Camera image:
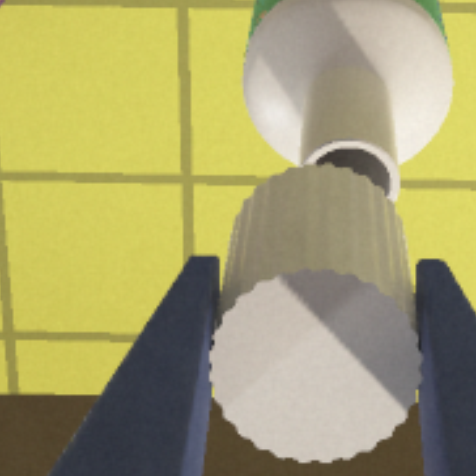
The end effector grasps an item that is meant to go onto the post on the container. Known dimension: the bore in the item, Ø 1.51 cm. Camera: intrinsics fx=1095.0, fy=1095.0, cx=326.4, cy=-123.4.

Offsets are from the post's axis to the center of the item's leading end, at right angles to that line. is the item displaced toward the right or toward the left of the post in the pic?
toward the left
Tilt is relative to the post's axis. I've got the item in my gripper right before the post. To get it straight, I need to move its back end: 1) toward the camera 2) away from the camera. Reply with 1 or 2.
2
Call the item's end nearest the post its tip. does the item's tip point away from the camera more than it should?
yes
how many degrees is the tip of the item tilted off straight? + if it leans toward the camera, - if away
-7.3°
